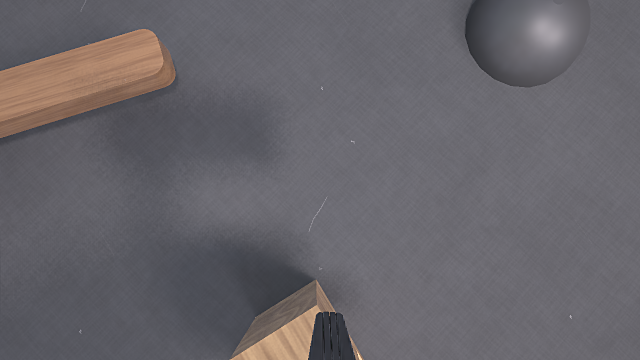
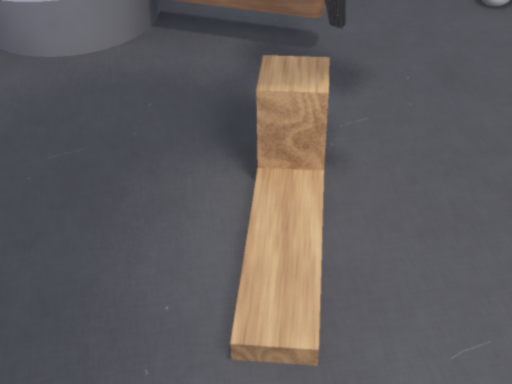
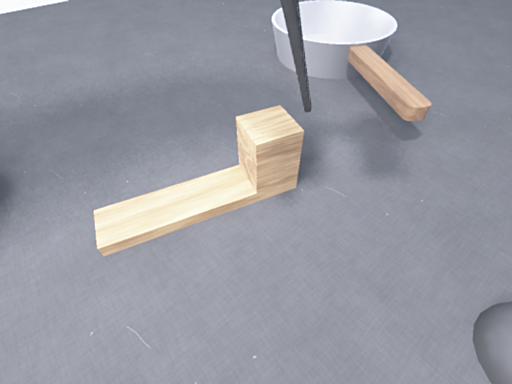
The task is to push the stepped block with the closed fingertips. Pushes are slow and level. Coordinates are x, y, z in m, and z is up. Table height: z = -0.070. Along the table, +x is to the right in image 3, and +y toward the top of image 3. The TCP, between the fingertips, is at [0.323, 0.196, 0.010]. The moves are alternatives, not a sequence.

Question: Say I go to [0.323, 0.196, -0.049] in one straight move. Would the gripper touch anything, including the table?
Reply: Yes

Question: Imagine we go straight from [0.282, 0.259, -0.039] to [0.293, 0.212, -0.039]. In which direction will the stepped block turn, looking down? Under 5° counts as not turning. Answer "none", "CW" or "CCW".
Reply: CW

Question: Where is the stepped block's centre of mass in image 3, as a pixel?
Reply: [235, 173]

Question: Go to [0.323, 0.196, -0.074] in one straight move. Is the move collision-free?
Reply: No.

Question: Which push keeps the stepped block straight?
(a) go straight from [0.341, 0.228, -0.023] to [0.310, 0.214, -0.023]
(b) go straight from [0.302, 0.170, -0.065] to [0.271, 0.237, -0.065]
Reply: (a)

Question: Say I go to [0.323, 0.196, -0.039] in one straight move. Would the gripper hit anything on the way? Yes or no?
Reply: Yes

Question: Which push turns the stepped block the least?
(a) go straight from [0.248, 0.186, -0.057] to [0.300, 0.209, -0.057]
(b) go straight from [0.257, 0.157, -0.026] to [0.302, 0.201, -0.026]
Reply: (a)

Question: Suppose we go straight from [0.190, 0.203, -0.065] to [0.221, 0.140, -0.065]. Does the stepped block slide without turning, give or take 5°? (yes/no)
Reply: no
